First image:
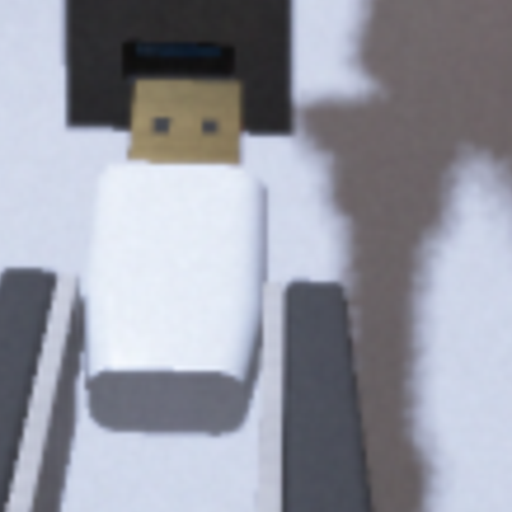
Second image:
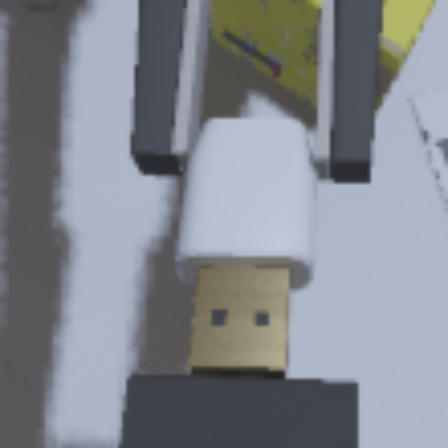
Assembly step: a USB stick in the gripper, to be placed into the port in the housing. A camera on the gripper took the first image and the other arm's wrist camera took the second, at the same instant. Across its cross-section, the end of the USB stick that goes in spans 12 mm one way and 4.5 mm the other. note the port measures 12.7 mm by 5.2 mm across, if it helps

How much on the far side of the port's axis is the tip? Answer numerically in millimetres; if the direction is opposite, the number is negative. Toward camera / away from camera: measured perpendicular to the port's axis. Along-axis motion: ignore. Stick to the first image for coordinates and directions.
1.8
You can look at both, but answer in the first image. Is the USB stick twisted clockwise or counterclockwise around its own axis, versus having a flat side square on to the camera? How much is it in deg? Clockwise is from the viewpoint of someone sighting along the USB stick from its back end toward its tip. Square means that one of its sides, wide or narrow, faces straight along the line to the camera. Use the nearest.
4° counterclockwise
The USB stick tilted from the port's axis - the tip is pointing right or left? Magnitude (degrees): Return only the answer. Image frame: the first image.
1° left
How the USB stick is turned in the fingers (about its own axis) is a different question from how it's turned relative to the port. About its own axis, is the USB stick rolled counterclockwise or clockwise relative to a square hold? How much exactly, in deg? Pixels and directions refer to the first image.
0°
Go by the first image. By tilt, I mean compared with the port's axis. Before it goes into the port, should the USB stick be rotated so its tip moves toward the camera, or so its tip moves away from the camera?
It should be rotated so its tip moves away from the camera.
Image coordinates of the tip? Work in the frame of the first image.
(189, 94)
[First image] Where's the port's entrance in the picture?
(178, 62)
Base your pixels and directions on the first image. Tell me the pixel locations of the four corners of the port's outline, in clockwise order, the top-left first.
(122, 40), (234, 44), (234, 85), (122, 81)
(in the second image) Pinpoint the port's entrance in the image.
(246, 396)
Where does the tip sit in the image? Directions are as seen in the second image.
(237, 377)
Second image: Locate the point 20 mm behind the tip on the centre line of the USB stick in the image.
(249, 211)
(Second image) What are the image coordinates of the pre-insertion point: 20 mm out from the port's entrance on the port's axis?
(258, 215)
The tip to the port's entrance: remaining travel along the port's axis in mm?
2.3 mm
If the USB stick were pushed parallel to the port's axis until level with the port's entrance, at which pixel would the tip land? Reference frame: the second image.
(235, 399)
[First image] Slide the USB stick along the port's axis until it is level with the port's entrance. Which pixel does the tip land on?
(190, 78)
